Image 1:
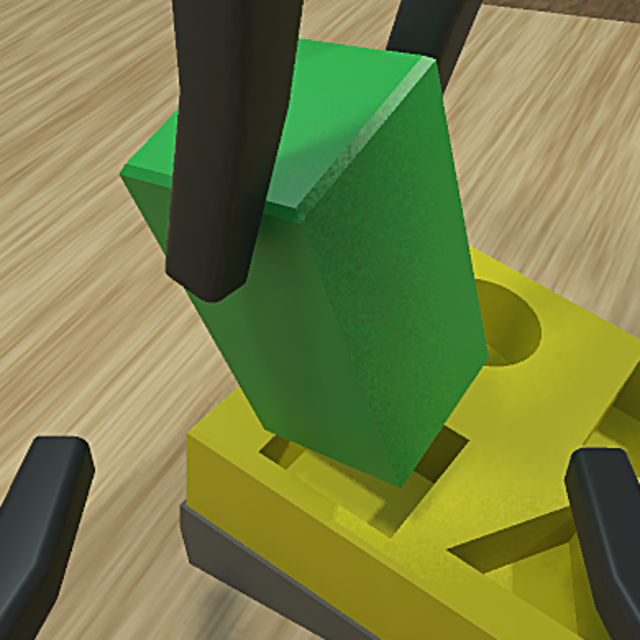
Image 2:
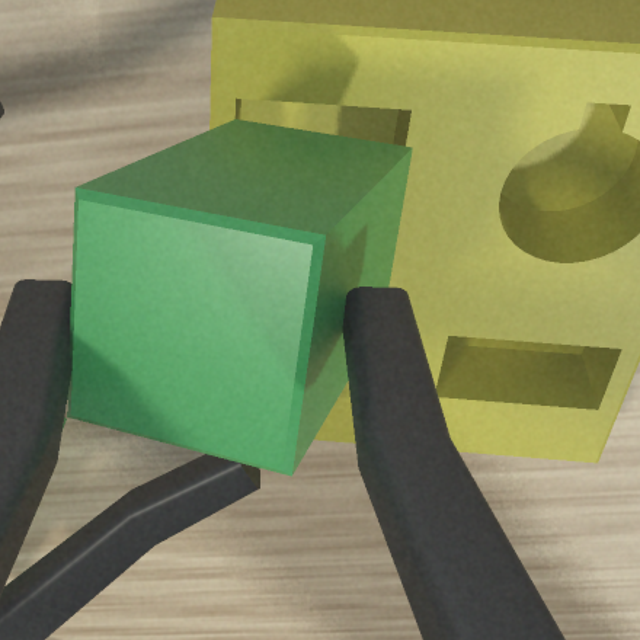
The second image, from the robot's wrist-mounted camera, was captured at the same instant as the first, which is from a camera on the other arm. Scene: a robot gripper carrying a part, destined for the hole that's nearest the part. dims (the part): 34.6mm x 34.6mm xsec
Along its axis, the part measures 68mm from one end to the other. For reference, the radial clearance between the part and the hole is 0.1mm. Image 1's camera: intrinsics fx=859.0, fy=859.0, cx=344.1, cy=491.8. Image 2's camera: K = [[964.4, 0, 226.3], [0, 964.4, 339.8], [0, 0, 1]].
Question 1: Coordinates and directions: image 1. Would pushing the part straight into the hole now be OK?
Not yet. Swing the part's back end 22 degrees right and 9 degrees farther from the camera, pivoting on its tip. Shift the part 0.9 mm right. Then push it straight in.
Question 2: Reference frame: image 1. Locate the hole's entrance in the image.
[367, 445]
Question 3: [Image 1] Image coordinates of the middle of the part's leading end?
[376, 397]
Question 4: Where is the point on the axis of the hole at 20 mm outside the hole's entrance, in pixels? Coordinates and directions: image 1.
[384, 386]
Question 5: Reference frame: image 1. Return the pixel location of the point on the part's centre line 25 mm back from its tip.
[346, 315]
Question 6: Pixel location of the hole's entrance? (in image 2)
[315, 180]
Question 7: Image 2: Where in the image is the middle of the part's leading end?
[311, 220]
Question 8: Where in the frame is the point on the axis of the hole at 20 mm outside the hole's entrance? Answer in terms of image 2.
[314, 233]
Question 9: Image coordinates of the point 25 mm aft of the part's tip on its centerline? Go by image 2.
[274, 253]
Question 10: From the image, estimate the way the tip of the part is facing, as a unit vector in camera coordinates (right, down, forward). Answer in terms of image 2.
[0.33, -0.34, 0.88]
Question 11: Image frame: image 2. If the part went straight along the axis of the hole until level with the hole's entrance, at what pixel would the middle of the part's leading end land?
[312, 177]
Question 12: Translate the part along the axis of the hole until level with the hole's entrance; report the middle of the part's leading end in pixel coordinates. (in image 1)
[362, 445]
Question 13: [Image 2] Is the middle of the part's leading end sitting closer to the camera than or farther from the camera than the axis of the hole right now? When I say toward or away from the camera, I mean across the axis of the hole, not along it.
Closer
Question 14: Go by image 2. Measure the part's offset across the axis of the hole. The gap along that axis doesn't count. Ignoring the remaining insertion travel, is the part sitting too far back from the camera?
No.
